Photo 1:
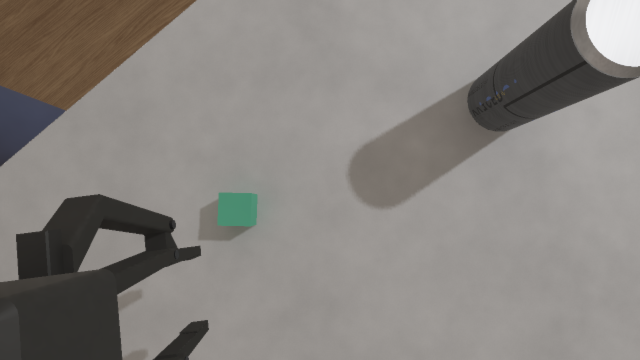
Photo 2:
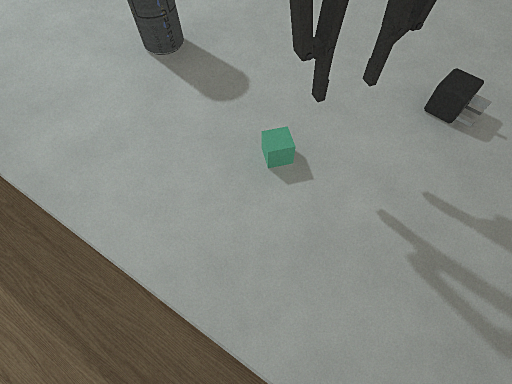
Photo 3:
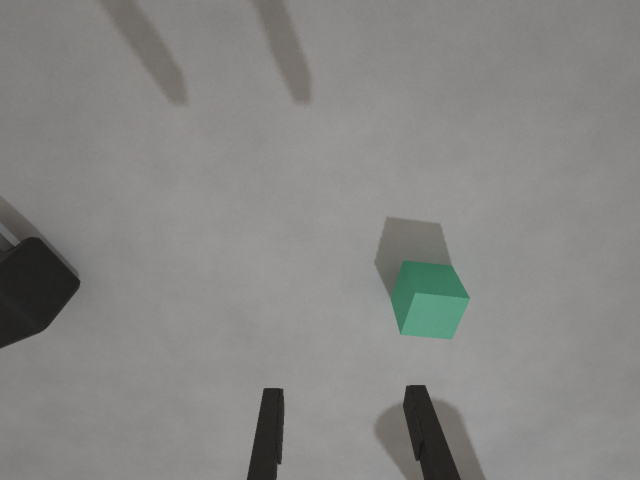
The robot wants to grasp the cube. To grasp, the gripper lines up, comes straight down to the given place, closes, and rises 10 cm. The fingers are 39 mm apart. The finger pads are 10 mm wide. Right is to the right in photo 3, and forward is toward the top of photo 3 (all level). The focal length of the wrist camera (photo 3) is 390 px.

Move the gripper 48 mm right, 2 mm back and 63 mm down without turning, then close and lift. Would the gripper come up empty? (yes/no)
no
